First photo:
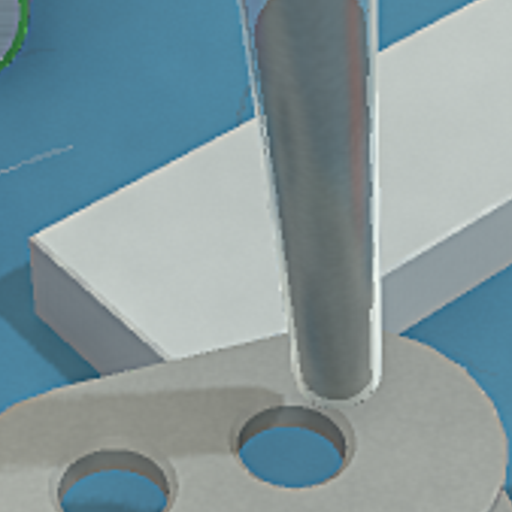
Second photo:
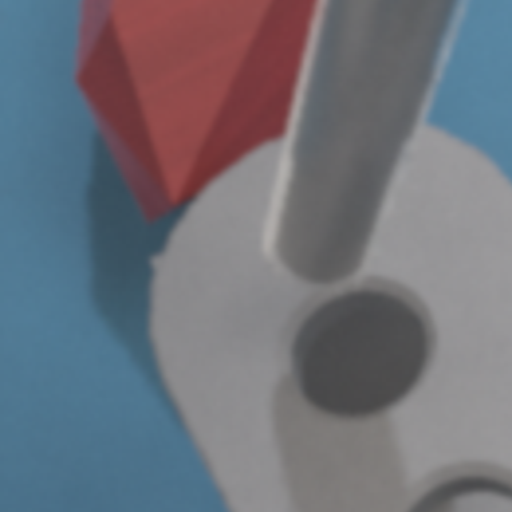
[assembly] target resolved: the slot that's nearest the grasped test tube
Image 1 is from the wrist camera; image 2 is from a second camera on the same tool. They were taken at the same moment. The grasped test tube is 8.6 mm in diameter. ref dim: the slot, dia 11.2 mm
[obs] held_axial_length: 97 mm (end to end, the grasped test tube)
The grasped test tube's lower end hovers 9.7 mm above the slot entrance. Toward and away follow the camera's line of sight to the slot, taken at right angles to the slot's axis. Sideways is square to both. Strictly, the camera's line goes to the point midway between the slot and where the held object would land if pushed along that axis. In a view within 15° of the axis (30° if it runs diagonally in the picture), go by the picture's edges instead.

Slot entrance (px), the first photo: [292, 439]
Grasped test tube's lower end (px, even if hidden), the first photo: [337, 372]
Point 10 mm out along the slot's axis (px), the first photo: [299, 370]
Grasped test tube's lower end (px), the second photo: [318, 248]
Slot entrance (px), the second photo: [355, 347]
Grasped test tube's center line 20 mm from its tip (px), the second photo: [354, 126]
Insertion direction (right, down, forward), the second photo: [0.19, 0.33, 0.92]
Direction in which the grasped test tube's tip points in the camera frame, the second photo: [-0.18, 0.25, 0.95]
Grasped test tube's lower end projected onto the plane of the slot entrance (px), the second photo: [348, 306]
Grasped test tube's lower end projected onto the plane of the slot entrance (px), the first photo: [329, 439]
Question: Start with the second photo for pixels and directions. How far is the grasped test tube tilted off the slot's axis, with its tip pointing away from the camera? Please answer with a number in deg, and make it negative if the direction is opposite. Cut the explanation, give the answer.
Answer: 13.8
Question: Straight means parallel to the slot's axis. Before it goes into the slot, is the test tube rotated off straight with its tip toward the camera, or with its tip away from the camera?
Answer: It's rotated with its tip away from the camera.
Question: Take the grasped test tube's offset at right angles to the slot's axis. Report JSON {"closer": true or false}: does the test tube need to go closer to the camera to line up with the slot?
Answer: {"closer": true}
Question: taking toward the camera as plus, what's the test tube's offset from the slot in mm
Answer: -3.7 mm
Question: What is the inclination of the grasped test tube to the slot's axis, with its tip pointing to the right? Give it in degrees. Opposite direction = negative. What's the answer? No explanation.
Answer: -16.9
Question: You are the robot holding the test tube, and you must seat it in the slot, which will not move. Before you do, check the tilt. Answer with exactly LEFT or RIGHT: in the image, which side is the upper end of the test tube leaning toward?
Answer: RIGHT
